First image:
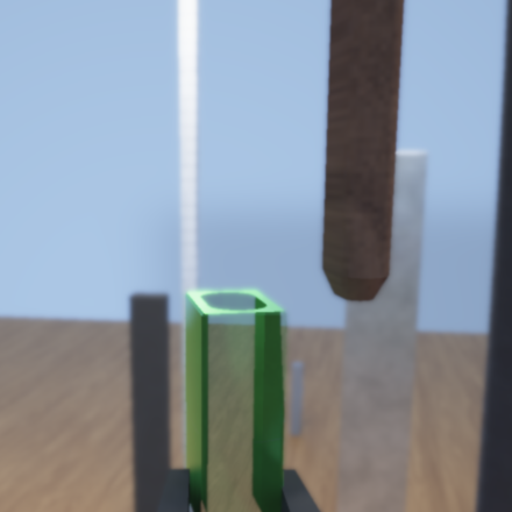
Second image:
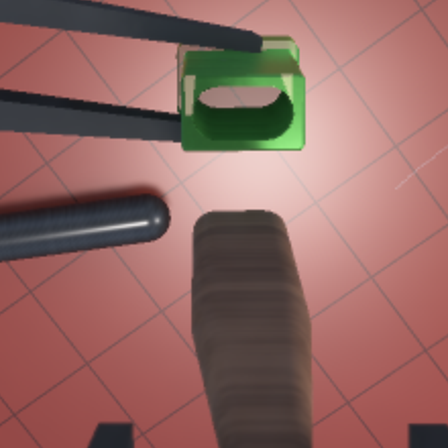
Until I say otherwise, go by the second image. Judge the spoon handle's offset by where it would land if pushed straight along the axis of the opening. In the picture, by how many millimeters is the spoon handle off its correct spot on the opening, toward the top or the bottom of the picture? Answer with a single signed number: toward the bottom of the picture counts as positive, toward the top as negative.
+19 mm

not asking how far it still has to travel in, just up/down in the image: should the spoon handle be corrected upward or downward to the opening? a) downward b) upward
b
